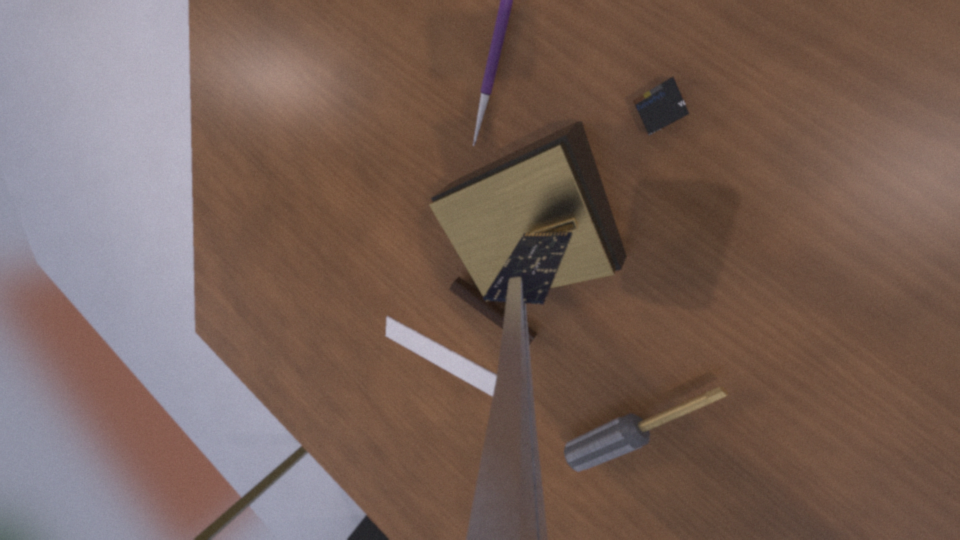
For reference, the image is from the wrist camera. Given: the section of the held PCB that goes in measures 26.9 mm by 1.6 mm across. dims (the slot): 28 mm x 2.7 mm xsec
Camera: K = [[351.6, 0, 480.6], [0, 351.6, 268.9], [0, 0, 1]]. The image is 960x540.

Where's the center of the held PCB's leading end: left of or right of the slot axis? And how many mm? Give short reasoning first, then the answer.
Leading end at (547, 233), slot at (549, 232)
Gap along the axis ≈ 0.2 mm
Pushed straight in, it lands at (547, 233)
Its miss has a component of 0.7 px left
Scale that way ≈ 1.84 px/mm
Offset = 0.7 / 1.84 = 0.4 mm
Answer: 0.4 mm left
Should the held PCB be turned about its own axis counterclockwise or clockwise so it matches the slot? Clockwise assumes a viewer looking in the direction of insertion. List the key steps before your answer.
Across its leading end, its midline runs from (524, 234) to (572, 233)
Matched to the slot, that would run from (526, 240) to (570, 226)
So it's rolled about 17° clockwise
Answer: Counterclockwise
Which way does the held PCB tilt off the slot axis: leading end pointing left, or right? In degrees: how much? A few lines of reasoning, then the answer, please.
Leading end at (547, 233)
30 mm back along its center line: (532, 262)
If it were straight, that would be at (532, 262)
The difference has a component of 0.0 px right
At about 2.08 px/mm, that's 0.0 / 2.08 = 0.0 mm
Its back end leans asin(0.0 / 30) = 0° that way
Answer: 0°
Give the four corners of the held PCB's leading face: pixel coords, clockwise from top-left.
(524, 232), (572, 231), (572, 234), (524, 235)
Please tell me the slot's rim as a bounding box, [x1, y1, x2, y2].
[525, 222, 574, 241]
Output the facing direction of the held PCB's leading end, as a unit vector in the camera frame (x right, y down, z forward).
[0.39, -0.54, 0.75]
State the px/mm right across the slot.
1.8
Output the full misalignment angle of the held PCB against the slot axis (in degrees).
0
